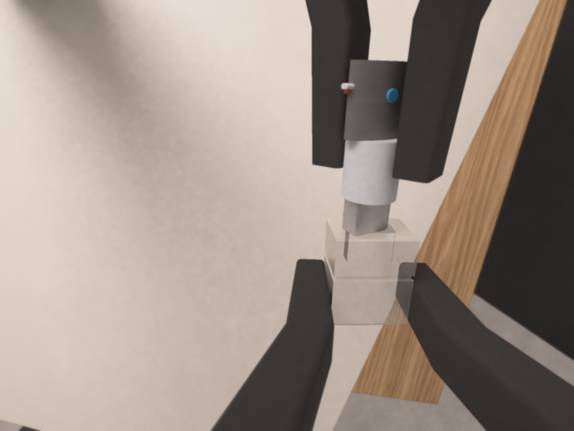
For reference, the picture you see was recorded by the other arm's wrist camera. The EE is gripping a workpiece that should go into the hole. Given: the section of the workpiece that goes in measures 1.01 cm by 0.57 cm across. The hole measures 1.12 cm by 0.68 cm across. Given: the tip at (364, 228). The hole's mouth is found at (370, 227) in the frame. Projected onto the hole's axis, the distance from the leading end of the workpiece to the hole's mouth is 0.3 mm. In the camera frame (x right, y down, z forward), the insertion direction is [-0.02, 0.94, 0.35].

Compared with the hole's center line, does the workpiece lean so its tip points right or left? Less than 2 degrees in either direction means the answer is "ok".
ok

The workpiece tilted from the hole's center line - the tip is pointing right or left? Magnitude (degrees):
Left, 1 degree

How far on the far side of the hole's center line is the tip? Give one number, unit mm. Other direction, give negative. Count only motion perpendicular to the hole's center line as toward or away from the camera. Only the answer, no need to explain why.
-2

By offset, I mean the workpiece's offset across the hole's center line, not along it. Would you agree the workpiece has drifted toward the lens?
Yes

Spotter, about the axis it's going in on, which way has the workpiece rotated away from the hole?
Counterclockwise

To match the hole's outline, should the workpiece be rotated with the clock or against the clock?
with

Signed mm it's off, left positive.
1 mm

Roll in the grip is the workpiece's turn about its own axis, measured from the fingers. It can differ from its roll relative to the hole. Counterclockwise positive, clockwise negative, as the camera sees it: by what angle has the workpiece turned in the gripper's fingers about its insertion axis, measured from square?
-25°

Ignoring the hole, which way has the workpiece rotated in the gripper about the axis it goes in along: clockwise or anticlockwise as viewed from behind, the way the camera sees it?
clockwise
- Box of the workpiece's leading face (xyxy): [341, 221, 387, 236]
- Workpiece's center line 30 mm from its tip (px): (379, 98)
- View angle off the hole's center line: 70 degrees
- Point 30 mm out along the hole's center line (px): (384, 99)
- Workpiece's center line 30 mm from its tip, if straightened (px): (378, 97)
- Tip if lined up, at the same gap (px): (370, 226)
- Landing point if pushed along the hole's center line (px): (364, 230)
